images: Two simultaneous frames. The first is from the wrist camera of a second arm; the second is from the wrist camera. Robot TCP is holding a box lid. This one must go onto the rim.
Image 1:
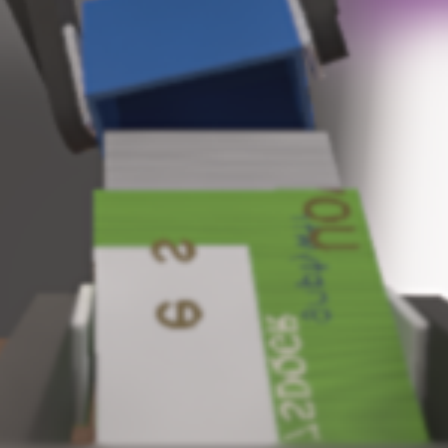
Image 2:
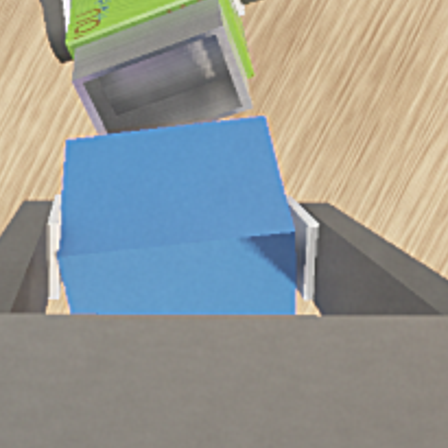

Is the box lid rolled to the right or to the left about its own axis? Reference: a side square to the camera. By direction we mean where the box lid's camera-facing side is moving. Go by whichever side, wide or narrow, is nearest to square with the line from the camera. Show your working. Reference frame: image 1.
Across its leading end, its midline runs from (101, 152) to (311, 106)
Square to the camera, that would run from (99, 147) to (312, 112)
So it's rolled about 4° to the left
So: Left
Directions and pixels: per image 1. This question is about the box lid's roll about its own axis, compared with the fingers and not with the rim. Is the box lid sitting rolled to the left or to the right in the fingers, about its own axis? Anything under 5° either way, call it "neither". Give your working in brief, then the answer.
Across its leading end, its midline runs from (101, 152) to (311, 106)
Square in the fingers, that would run from (106, 165) to (308, 93)
So it's rolled about 9° to the right
So: Right
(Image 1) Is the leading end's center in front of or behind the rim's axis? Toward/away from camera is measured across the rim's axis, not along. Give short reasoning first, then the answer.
Image 1: leading end at (205, 130), rim at (211, 185)
Image 2: leading end at (170, 178), rim at (163, 94)
Let g be the gap along the axis, d the offset away from image 1's camera, and s the offset to the right in image 1
s ≈ 0.2 mm
In image 1 it looks 8.9 mm out along the axis: 0.62 g - 0.78 d = 8.9
In image 2 it looks 14.9 mm out along the axis: 0.49 g + 0.86 d + 0.12 s = 14.9
Solving: g = 21.0 mm, d = 5.3 mm
So: Behind
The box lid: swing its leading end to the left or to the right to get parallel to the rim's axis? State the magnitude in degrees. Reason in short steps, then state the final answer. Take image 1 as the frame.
Leading end at (205, 130)
30 mm back along its center line: (191, 37)
If it were straight, that would be at (192, 31)
The difference has a component of 2.0 px to the left
At about 5.63 px/mm, that's 2.0 / 5.63 = 0.4 mm
Its tail end leans asin(0.4 / 30) = 1° that way, so its leading end points to the right
So: Left, 1°
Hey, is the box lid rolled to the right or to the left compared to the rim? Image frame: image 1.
Left
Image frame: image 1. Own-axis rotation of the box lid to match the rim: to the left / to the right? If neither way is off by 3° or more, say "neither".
Right
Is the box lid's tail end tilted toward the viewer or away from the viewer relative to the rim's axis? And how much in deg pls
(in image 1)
Away, 2°
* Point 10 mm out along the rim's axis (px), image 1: (206, 144)
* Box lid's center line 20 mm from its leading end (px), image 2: (177, 252)
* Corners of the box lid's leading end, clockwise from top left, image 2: (65, 138), (265, 114), (269, 215), (86, 236)
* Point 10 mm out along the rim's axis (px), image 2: (164, 121)
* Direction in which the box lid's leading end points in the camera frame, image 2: [0.00, -0.62, 0.78]
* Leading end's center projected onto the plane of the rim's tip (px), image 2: (167, 118)
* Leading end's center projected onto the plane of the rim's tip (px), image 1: (216, 213)
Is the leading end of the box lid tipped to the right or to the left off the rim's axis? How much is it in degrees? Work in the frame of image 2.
Left, 1°
